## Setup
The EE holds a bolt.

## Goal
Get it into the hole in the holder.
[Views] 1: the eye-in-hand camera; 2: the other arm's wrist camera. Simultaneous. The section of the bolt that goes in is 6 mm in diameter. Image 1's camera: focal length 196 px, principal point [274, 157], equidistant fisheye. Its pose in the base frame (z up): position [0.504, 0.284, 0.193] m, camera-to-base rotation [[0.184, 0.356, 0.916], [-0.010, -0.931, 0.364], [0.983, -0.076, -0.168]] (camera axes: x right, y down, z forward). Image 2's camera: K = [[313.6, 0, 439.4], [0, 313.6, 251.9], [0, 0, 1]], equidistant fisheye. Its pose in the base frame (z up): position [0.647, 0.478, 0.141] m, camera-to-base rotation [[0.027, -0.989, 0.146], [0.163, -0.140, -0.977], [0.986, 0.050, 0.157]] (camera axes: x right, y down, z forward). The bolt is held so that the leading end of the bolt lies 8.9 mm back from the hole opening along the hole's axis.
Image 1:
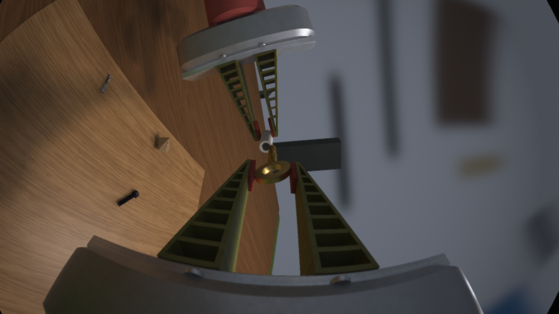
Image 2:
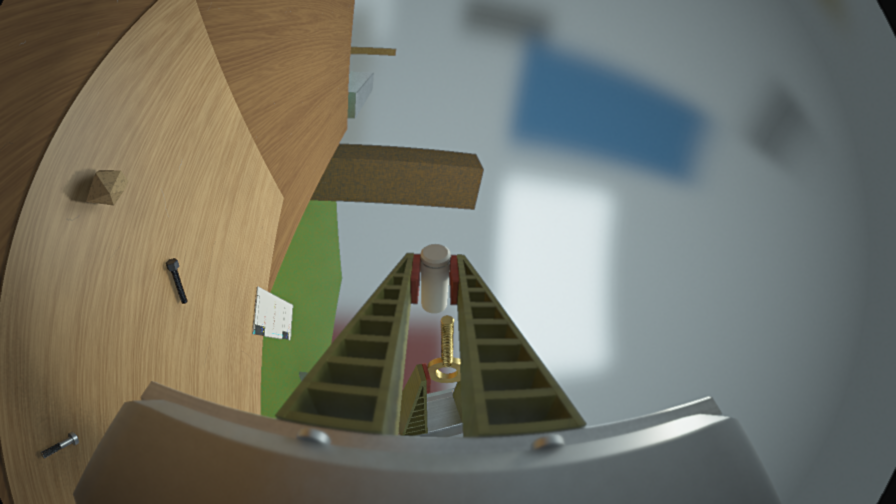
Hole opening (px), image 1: [265, 146]
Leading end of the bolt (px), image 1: [272, 148]
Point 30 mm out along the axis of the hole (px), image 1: [263, 164]
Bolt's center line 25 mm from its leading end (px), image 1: [272, 161]
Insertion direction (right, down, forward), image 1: [0.01, -0.45, 0.89]
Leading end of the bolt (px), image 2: [447, 319]
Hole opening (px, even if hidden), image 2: [434, 303]
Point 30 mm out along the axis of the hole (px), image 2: [432, 343]
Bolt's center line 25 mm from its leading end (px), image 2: [447, 353]
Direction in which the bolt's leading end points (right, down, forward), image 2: [-0.01, -0.81, -0.59]
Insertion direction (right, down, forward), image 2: [0.03, -0.76, -0.65]
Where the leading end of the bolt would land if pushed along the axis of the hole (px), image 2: [448, 306]
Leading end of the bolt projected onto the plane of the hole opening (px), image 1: [272, 143]

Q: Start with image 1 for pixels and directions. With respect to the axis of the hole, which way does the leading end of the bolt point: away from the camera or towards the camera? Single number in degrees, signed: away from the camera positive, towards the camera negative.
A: +5

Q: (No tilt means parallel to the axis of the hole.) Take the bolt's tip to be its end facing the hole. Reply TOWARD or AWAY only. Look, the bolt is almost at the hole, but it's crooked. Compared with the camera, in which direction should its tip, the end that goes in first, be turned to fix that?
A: TOWARD

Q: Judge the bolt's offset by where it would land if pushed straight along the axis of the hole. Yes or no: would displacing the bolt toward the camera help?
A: No

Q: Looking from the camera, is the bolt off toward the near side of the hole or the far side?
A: Near side

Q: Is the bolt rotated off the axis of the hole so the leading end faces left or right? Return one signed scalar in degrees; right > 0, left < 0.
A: -1

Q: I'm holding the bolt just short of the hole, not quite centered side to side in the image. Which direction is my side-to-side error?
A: Rightward.

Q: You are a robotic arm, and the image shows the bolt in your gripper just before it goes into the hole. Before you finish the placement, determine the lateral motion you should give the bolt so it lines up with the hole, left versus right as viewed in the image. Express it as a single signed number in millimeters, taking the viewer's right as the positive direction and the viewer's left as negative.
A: -5.2 mm

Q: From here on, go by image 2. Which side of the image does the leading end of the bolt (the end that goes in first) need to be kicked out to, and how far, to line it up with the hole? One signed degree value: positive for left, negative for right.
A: -3°

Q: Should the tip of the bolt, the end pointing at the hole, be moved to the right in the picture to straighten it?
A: Yes
